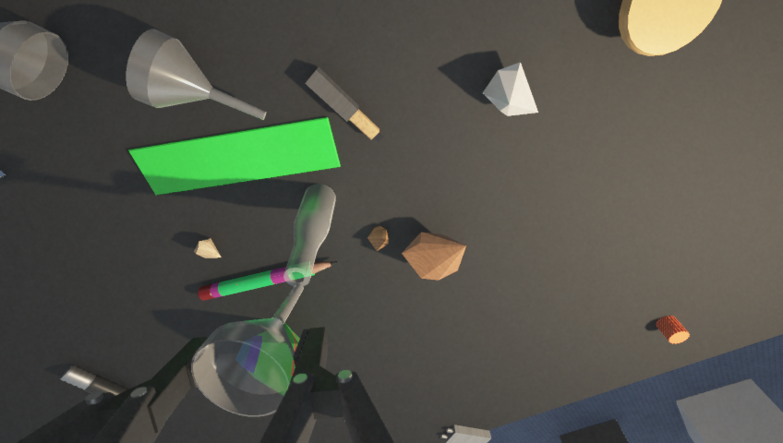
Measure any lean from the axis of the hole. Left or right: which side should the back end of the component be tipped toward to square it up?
Right
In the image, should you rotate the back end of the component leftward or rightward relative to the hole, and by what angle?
Rightward, 11°
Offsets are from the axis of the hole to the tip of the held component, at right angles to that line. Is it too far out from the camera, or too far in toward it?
Too far out from the camera, 6 mm.
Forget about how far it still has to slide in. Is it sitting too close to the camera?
No
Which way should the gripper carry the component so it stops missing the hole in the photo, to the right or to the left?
It should carry it to the left.
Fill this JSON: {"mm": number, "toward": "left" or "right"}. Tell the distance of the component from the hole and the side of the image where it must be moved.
{"mm": 3, "toward": "left"}
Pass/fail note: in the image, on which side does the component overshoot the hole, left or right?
Right
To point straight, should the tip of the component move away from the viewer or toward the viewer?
toward
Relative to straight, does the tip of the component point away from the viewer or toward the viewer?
away
